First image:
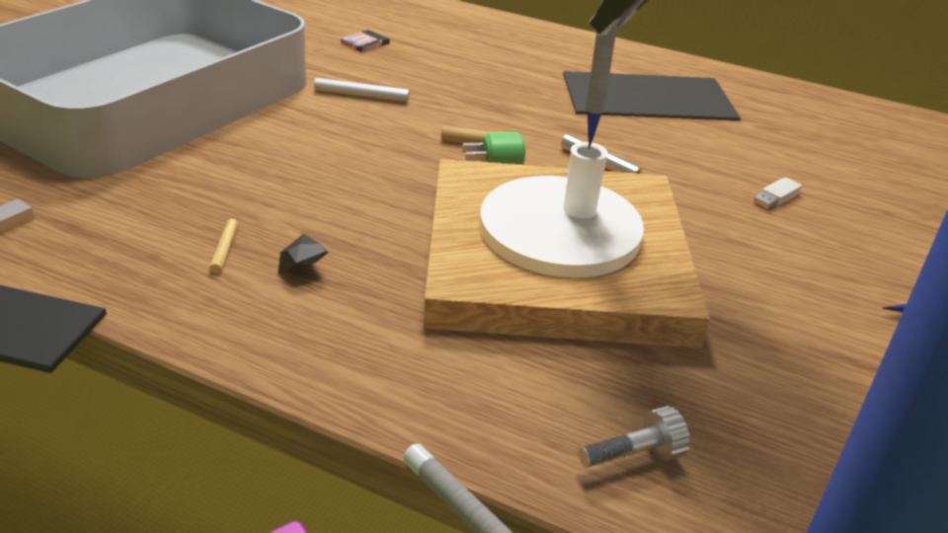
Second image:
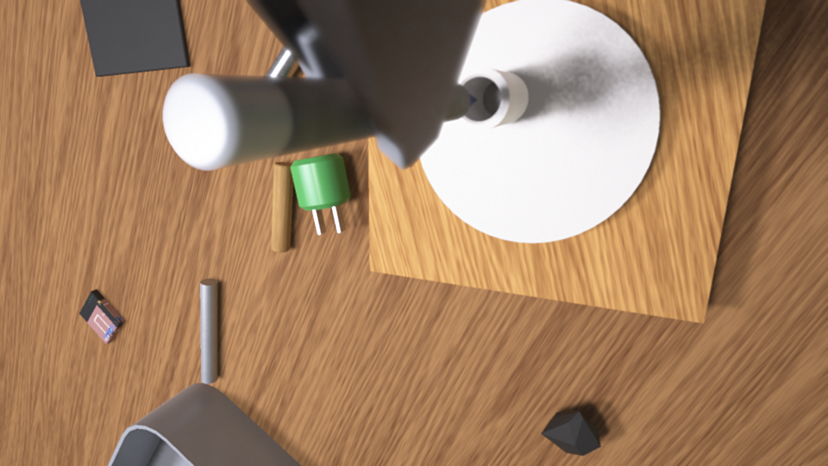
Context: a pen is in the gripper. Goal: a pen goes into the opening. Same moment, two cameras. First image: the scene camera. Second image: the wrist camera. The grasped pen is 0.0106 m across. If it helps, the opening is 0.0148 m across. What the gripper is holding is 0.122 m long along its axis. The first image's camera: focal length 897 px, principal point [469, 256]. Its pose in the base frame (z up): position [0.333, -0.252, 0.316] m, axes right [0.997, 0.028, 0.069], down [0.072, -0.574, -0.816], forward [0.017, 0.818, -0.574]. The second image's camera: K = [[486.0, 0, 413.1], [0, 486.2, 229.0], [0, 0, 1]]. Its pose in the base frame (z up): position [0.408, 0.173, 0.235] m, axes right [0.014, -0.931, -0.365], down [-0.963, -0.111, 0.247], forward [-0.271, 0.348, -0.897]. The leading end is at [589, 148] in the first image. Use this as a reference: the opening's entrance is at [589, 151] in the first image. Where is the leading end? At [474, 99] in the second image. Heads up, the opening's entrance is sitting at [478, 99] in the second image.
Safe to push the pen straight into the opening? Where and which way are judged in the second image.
Yes. It's lined up and straight, so push it straight in.
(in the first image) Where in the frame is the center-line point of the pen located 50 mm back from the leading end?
[601, 68]
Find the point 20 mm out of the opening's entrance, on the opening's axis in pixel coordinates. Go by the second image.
[462, 99]
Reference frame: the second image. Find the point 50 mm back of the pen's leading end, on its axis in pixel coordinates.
[421, 104]
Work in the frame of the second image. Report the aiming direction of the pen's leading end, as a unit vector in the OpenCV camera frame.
[0.37, -0.26, 0.89]
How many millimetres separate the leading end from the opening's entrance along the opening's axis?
1 mm
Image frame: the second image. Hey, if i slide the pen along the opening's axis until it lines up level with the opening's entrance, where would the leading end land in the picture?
[475, 99]
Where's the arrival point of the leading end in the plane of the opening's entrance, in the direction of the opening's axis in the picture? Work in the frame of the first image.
[588, 150]
